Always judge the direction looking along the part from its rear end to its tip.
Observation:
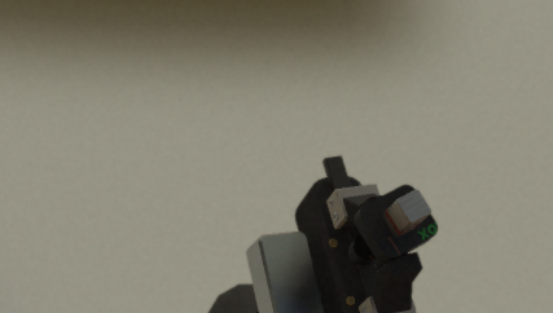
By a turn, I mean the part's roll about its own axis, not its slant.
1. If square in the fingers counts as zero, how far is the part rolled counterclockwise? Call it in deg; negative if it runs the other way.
-17.2
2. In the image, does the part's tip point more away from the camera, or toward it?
Toward
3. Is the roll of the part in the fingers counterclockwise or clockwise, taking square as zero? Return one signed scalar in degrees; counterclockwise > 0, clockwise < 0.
-17.2
